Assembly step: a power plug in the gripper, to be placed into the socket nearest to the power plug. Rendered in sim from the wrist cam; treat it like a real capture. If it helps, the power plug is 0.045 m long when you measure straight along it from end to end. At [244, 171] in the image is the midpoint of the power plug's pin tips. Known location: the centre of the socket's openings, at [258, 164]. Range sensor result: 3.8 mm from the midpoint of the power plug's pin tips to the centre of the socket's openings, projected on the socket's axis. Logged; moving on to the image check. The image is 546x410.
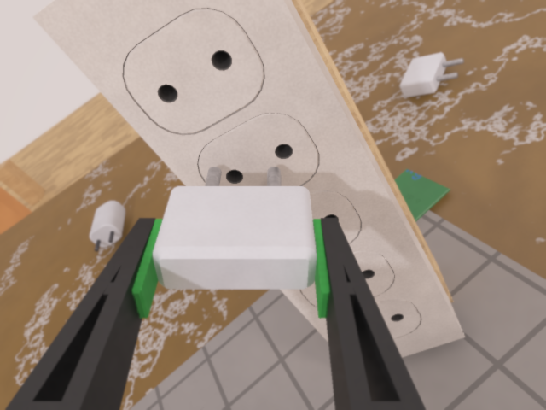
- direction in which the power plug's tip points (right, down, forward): [0.00, -0.61, 0.79]
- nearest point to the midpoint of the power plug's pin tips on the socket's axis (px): [258, 171]
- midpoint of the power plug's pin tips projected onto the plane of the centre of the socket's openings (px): [244, 164]
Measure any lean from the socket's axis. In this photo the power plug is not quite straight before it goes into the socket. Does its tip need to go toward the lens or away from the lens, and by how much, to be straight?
Toward the lens, 2.0°
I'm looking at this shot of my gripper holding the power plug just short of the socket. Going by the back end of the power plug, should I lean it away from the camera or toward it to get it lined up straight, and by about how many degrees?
Away from the camera, 2.0°
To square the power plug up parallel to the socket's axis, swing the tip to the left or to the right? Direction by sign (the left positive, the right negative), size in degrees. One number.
2.1
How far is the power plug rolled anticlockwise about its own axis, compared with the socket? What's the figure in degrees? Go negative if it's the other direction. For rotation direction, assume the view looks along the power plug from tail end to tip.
-30.4
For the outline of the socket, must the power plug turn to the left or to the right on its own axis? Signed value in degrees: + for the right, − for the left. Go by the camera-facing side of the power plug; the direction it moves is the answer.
-30.4
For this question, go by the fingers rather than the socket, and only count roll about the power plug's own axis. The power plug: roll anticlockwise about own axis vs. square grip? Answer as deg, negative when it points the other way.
0.0
